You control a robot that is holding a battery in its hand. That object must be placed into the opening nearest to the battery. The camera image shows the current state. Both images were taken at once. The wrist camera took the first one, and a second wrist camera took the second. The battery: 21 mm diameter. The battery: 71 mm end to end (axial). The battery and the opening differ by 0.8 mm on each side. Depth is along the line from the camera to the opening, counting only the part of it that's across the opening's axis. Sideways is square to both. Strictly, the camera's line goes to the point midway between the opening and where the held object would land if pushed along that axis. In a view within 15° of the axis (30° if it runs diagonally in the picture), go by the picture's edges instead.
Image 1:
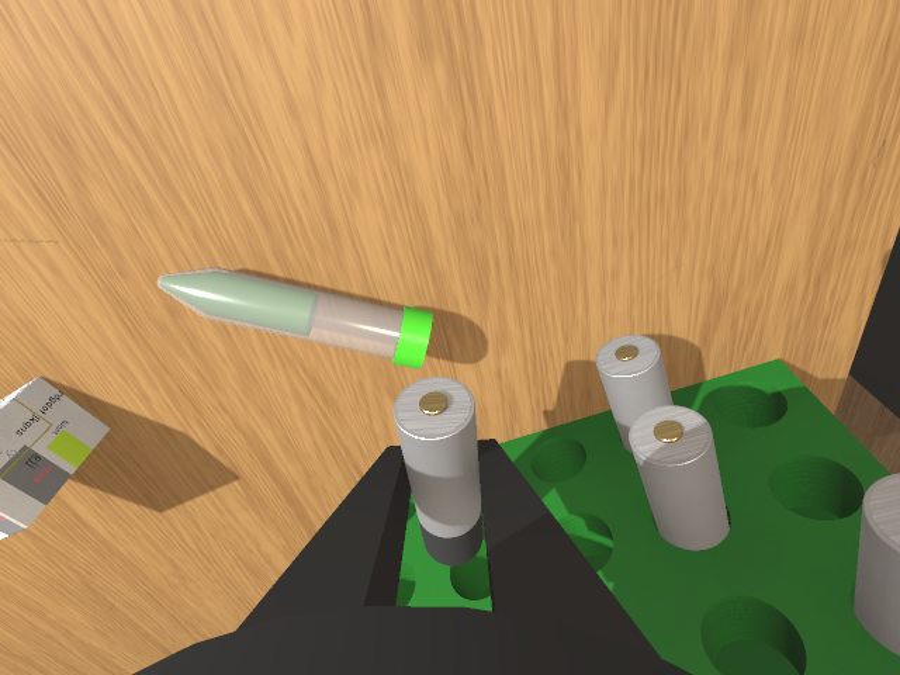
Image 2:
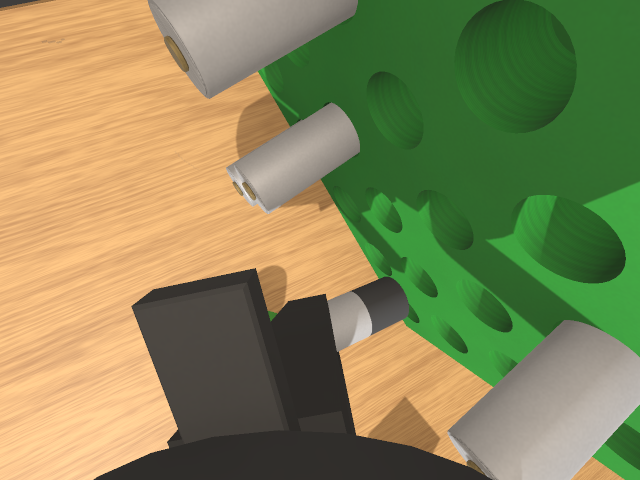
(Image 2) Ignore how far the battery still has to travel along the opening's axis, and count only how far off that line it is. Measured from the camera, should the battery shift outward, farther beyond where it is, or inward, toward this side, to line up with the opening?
Inward
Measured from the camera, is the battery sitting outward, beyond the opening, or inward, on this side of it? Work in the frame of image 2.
Outward
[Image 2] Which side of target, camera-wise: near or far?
Far.
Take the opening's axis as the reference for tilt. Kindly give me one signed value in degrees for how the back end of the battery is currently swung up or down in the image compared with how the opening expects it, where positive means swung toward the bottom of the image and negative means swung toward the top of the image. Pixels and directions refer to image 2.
-12°
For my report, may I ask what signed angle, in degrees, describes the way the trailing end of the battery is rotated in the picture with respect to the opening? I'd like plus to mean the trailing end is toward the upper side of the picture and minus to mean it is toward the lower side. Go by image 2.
+12°
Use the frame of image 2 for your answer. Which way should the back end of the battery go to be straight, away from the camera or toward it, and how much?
Away from the camera, 17 degrees.
